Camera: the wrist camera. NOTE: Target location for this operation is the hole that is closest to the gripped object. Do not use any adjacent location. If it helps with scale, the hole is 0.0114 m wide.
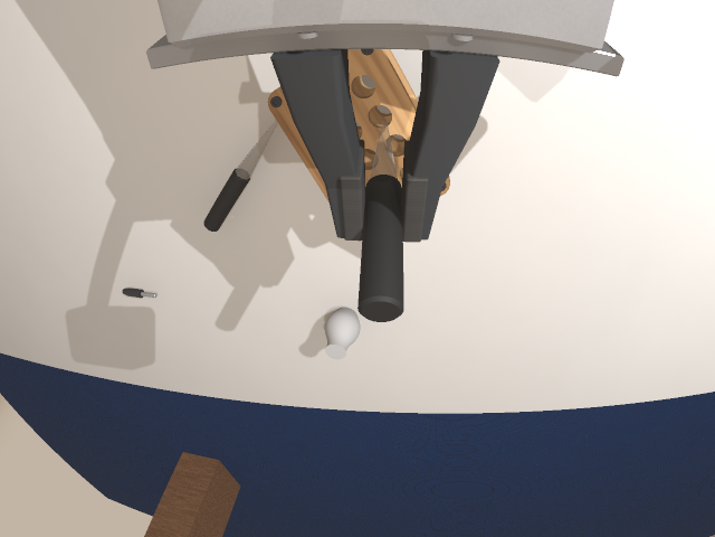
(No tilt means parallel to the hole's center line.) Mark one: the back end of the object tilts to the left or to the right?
right
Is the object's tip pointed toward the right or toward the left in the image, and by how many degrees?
Toward the left, 6°
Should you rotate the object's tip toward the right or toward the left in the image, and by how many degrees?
Toward the right, 6°
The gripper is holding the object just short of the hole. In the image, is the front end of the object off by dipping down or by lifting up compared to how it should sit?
up
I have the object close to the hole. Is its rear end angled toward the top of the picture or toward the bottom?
Bottom
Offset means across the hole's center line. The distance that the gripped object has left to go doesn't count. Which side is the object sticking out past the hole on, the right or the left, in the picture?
right
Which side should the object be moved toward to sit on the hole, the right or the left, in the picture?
left
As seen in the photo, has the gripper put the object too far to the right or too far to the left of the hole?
It has put it too far to the right.
